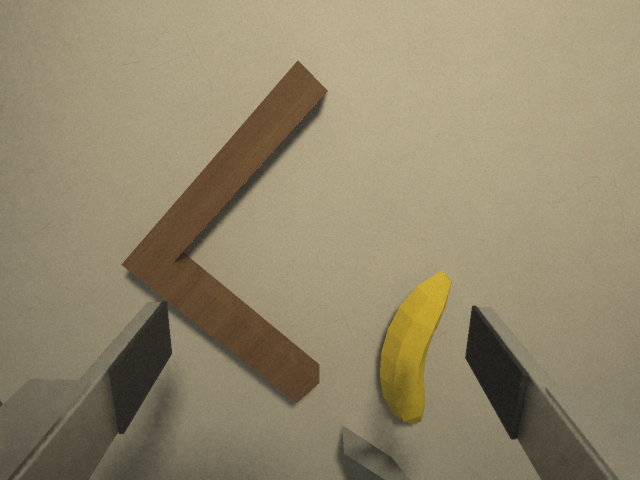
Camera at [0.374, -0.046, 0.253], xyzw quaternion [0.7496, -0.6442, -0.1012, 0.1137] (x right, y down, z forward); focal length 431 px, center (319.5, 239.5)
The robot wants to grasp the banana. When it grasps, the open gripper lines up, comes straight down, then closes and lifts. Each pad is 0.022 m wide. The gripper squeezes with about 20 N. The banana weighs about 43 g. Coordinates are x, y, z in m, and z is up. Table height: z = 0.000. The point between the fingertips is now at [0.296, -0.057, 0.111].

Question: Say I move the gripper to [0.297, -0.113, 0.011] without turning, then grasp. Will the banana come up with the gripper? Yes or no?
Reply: No

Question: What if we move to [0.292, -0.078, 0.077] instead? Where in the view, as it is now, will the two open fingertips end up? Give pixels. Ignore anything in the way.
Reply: [241, 302] and [486, 306]

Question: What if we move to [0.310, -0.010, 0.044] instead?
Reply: [122, 223] and [340, 227]
